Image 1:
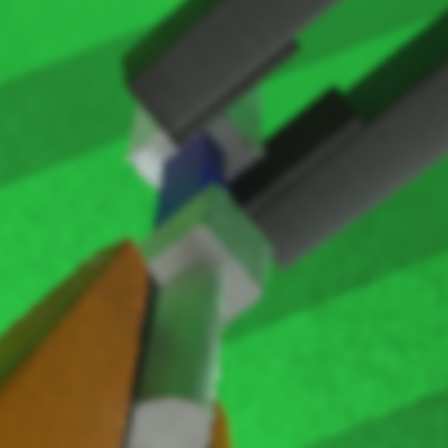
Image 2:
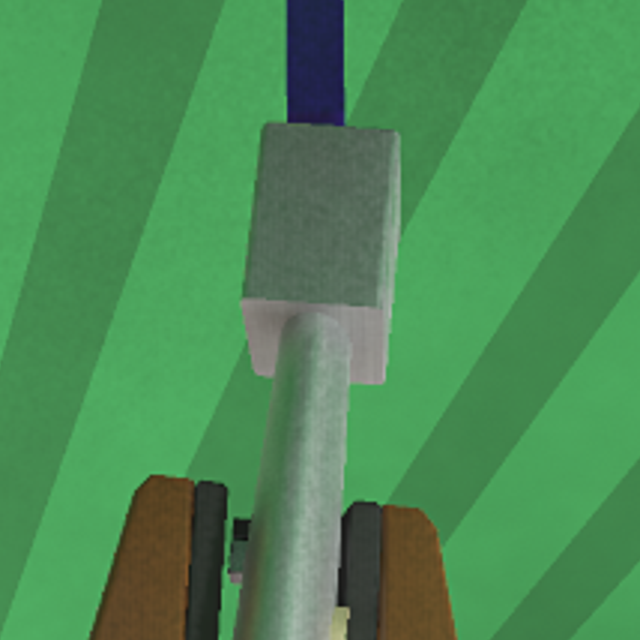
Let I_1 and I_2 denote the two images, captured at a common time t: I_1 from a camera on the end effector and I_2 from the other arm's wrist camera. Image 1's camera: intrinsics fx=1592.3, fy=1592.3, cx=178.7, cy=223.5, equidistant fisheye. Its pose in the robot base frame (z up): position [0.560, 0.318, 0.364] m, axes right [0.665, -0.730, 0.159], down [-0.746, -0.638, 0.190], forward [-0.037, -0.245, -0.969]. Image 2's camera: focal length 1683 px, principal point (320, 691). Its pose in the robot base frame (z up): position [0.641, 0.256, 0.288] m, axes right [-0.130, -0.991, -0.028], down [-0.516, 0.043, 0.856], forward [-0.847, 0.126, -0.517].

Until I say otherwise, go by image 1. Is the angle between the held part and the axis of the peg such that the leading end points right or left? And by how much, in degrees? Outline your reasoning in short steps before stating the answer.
Leading end at (201, 249)
30 mm back along its center line: (165, 355)
If it were straight, that would be at (191, 376)
The difference has a component of 27.6 px left
At about 10.22 px/mm, that's 27.6 / 10.22 = 2.7 mm
Its back end leans asin(2.7 / 30) = 5° that way, so its leading end points right
Final answer: 5 degrees right

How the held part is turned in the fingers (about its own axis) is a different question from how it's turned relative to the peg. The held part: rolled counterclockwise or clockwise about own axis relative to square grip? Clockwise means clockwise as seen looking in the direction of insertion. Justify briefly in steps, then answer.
Across its leading end, its midline runs from (171, 216) to (230, 281)
Square in the fingers, that would run from (181, 210) to (220, 287)
So it's rolled about 15° counterclockwise
Final answer: counterclockwise

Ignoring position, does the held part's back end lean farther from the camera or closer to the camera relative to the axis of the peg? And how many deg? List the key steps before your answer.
If it were straight, the held part would be seen about 25° from end-on
It's seen about 21° from end-on
Its back end leans 25 - 21 = 4° closer to the camera, so its leading end points farther from the camera
Final answer: 4 degrees closer
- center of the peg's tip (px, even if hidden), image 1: (187, 234)
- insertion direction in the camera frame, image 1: [0.04, -0.40, 0.92]
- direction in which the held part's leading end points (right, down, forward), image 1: [0.13, -0.33, 0.93]
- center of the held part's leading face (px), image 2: (334, 171)
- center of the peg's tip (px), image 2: (316, 140)
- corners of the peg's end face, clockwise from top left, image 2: (286, 113), (345, 112), (344, 166), (288, 167)
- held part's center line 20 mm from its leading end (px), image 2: (307, 417)
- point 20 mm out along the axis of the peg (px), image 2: (319, 380)
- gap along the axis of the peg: 3.4 mm
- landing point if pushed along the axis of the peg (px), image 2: (333, 131)
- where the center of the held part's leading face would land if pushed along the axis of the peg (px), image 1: (202, 237)

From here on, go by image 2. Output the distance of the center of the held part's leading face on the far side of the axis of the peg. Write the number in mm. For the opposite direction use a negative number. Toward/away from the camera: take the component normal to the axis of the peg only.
-1.2

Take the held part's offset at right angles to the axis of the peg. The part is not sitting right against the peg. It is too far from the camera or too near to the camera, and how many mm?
Too near to the camera, by 1.2 mm.
